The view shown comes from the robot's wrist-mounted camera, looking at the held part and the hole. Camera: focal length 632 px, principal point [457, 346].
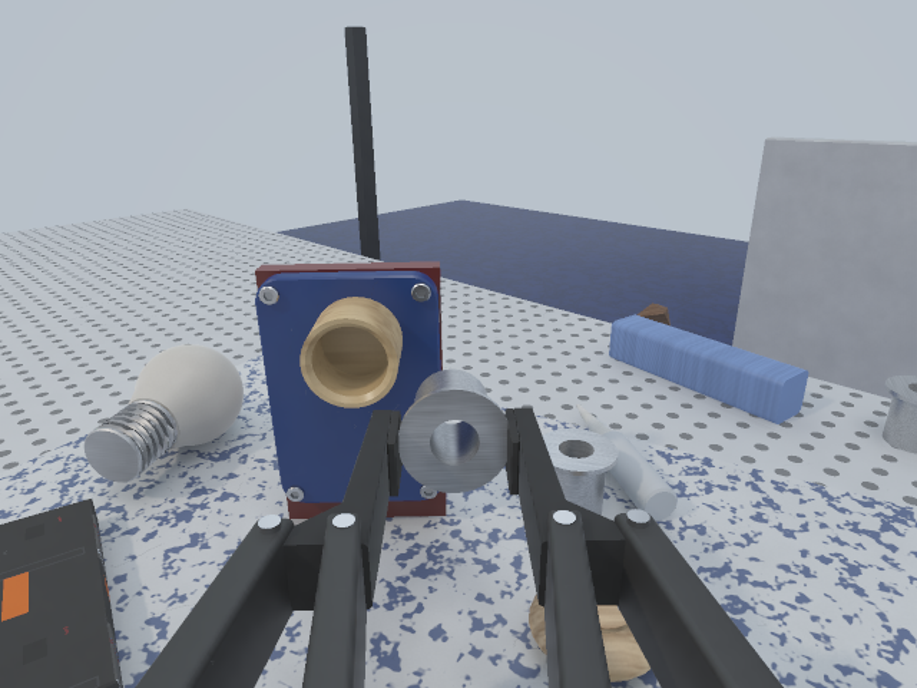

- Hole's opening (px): [349, 364]
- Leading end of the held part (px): [451, 403]
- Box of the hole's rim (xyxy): [310, 328, 387, 398]
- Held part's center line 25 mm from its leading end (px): [454, 439]
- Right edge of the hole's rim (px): [387, 370]
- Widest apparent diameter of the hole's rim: 77 px
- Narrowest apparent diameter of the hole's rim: 69 px
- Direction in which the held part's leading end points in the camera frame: [-0.04, -0.31, 0.95]
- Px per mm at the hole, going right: 3.3
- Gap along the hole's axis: 1 mm
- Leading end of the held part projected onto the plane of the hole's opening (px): [451, 402]
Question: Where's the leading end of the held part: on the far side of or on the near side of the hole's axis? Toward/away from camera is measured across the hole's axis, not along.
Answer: Far side
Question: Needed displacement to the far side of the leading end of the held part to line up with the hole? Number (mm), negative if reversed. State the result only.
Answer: -7
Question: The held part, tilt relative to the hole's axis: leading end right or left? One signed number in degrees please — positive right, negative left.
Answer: -1
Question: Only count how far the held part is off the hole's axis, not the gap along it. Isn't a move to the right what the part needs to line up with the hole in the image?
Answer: No
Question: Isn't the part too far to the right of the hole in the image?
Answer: Yes
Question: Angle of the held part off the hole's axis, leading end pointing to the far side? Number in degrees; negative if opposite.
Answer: 4
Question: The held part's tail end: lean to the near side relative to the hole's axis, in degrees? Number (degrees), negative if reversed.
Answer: 4
